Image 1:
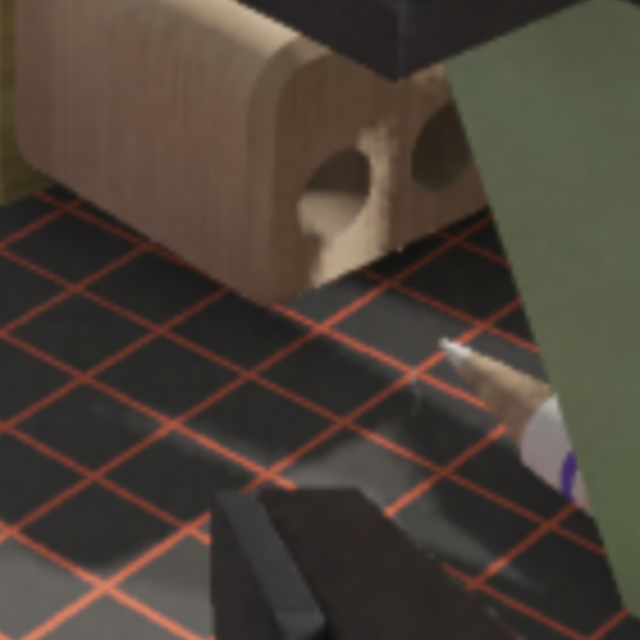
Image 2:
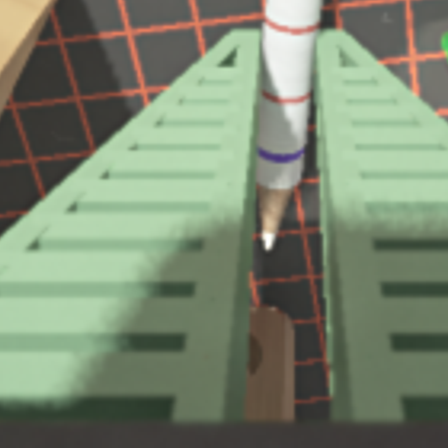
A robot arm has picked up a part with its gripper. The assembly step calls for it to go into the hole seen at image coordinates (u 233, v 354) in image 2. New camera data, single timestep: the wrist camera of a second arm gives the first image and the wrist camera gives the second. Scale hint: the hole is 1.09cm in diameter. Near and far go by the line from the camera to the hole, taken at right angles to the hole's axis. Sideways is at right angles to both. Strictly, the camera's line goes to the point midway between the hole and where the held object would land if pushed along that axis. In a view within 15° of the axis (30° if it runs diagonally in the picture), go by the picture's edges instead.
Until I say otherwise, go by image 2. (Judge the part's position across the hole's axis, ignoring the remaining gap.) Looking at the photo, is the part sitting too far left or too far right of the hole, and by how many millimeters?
Too far right, 7 mm
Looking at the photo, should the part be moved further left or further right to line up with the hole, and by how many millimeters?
Further left, 7 mm
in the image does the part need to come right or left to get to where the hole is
left
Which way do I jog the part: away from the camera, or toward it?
toward
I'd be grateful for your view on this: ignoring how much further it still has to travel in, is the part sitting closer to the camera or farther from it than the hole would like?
farther
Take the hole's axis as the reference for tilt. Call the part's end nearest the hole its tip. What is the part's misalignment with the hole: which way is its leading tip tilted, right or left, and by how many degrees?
Left, 5 degrees
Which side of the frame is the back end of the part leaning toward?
Right
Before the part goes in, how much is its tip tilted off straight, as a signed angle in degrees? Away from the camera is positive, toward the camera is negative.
-2°
